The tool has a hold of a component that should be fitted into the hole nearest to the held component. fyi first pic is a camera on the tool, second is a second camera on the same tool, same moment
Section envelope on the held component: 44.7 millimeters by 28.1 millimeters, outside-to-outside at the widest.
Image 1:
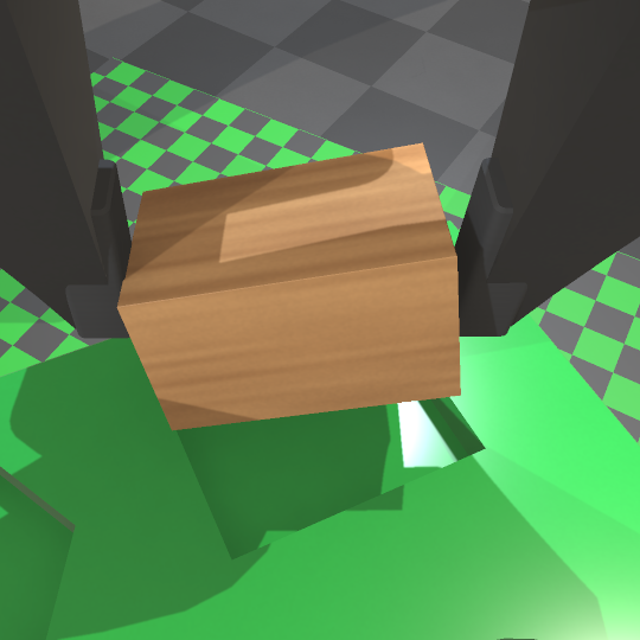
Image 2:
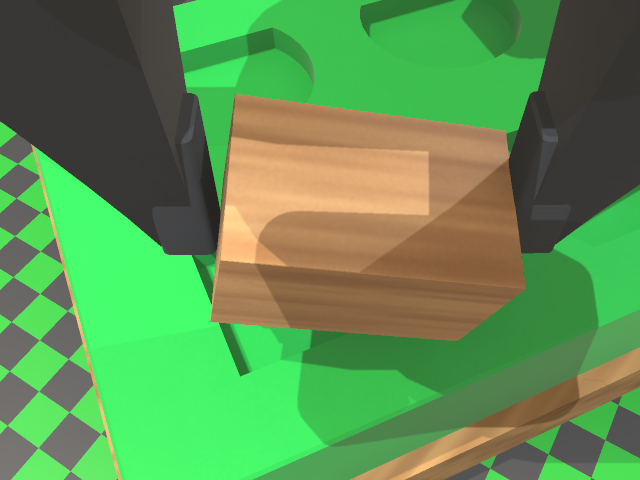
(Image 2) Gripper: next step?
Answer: Tilt the component's upper end 11.7 degrees to the left and 10.2 degrees away from the viewer, pivoting on its lower end. Turn it 23.7 degrees anticlockwise, as seen from its upper end. Move the component 3 mm to the left and 7 mm away from the viewer. Then slide it straight in.
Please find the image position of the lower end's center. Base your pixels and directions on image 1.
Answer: (308, 349)
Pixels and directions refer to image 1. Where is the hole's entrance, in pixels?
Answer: (321, 425)
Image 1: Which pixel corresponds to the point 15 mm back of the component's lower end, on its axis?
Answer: (293, 281)
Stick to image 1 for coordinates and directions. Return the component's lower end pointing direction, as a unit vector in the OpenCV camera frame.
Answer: [0.21, 0.72, 0.67]
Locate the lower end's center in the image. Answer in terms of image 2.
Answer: (337, 259)
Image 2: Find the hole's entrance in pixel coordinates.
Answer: (322, 270)
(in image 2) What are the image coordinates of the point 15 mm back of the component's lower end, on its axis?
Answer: (357, 223)
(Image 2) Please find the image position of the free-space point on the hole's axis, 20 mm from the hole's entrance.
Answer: (322, 210)
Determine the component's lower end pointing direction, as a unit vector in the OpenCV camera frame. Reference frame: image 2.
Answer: [-0.20, 0.42, 0.88]
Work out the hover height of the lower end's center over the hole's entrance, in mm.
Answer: 14
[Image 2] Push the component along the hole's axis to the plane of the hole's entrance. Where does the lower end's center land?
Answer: (336, 298)
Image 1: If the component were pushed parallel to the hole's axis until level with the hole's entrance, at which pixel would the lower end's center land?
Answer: (304, 392)
